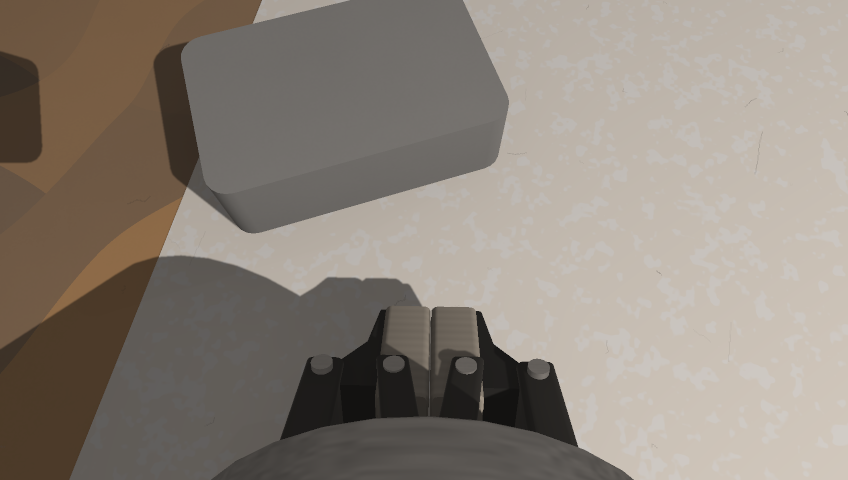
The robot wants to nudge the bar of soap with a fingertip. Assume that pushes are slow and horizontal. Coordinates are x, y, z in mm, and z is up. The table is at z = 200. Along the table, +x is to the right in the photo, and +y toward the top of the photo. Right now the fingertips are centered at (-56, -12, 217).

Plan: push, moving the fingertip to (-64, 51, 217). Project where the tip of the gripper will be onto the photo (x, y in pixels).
(400, 128)

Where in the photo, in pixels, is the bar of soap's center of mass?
(347, 104)

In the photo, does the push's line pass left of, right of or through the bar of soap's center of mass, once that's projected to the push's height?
Right of it

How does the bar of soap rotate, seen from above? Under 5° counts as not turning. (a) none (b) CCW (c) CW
b

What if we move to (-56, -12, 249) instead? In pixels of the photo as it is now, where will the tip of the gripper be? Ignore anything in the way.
(428, 299)
